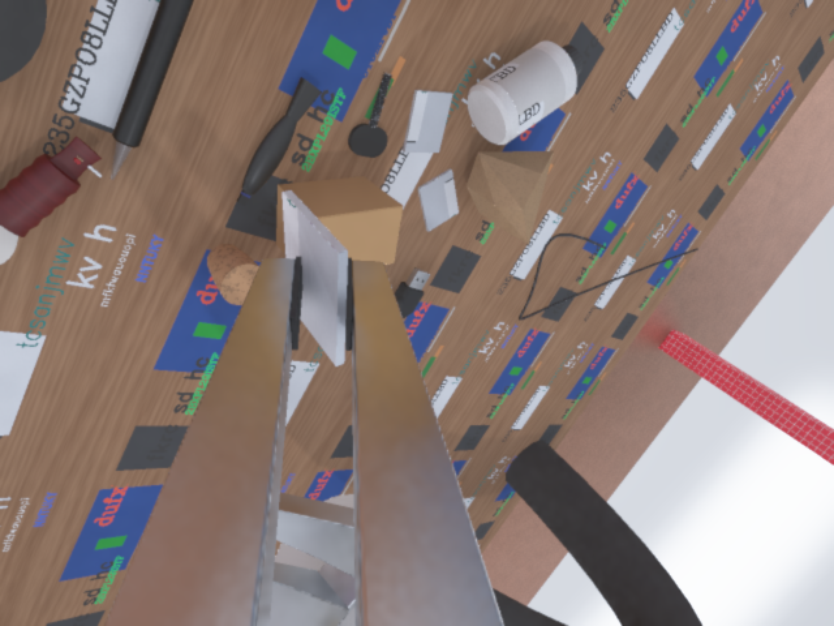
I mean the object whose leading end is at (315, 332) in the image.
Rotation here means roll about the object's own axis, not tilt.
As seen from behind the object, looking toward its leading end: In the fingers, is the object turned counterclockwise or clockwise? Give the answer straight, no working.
Counterclockwise

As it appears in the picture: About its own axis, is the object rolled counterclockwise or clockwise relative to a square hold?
Counterclockwise

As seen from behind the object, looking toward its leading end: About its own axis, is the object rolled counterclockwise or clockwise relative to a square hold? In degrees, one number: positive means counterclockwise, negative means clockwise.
30
